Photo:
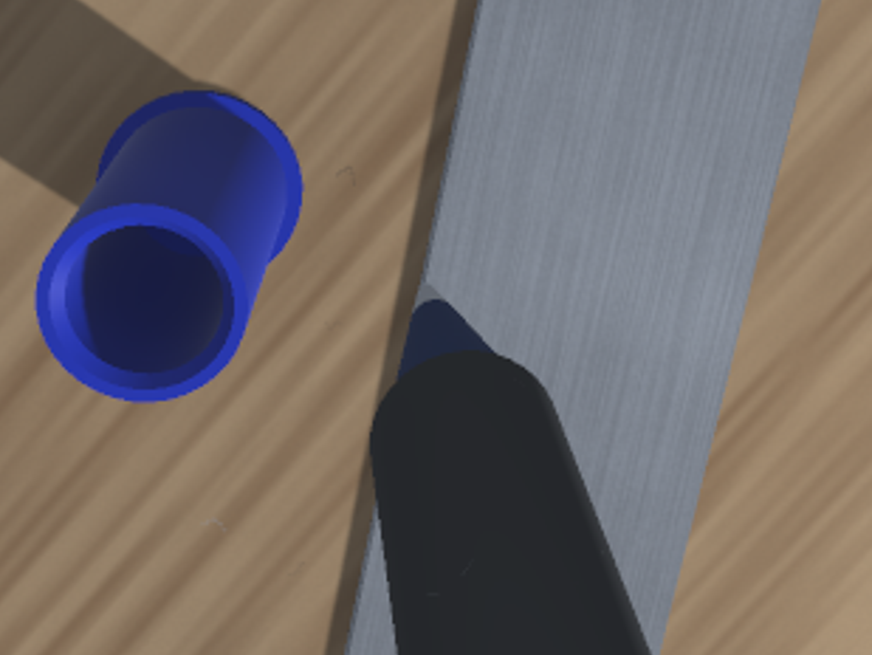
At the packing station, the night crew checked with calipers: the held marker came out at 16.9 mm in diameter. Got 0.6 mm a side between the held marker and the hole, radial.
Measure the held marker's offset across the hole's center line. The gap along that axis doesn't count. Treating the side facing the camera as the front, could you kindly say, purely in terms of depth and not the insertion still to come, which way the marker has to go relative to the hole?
Toward the back

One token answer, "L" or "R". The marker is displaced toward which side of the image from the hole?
R

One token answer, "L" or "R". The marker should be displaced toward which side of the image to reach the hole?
L

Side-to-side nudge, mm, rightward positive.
-29.8 mm

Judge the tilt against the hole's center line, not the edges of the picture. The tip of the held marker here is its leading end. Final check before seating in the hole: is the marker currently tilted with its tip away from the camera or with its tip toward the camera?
It is tilted with its tip 3° away from the camera.

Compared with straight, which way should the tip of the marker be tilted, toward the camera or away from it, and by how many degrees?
Toward the camera, 3°

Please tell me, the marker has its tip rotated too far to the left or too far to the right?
Too far to the left.
